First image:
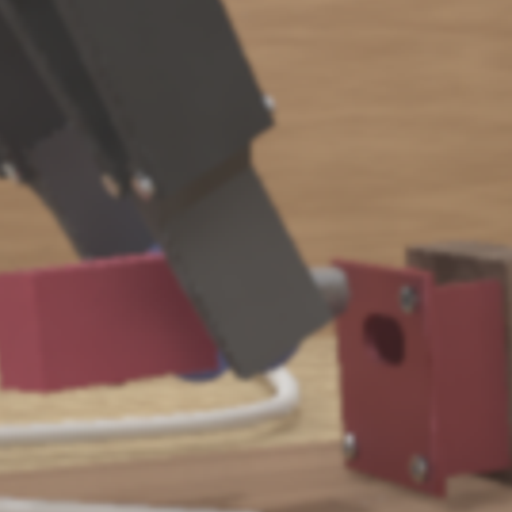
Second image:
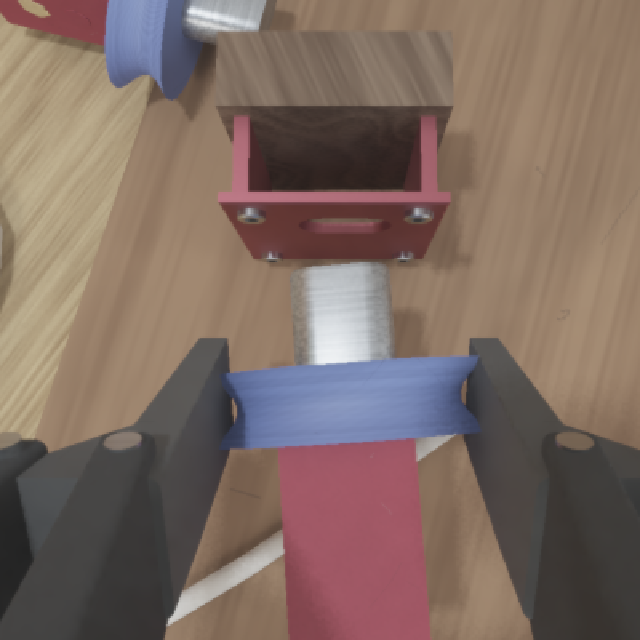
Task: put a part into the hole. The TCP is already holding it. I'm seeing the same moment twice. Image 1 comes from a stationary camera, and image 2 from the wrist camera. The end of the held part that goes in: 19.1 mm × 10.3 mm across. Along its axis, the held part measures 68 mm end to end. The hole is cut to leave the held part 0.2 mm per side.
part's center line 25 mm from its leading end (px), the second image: (348, 402)
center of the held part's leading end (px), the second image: (339, 270)
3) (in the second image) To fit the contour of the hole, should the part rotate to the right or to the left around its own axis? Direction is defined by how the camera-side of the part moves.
right
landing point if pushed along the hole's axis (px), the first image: (378, 285)
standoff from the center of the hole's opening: 12 mm
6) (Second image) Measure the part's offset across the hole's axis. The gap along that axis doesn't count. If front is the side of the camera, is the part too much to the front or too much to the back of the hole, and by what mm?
Too much to the front, 11 mm.
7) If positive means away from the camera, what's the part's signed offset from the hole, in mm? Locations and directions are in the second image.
-11 mm
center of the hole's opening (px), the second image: (345, 226)
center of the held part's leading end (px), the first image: (326, 291)
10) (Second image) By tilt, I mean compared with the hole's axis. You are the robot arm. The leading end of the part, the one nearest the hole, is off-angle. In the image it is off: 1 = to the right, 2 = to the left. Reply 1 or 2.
2
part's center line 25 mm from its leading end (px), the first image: (217, 306)
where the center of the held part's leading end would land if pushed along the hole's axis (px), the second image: (339, 209)
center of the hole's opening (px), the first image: (383, 339)
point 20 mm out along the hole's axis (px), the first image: (296, 351)
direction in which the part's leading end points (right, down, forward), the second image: [-0.07, -0.99, 0.11]
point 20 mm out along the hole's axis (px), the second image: (344, 321)
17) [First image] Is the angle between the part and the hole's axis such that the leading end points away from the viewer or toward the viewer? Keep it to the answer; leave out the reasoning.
away
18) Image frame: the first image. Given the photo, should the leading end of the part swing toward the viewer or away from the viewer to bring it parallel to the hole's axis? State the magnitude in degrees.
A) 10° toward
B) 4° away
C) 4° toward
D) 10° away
C
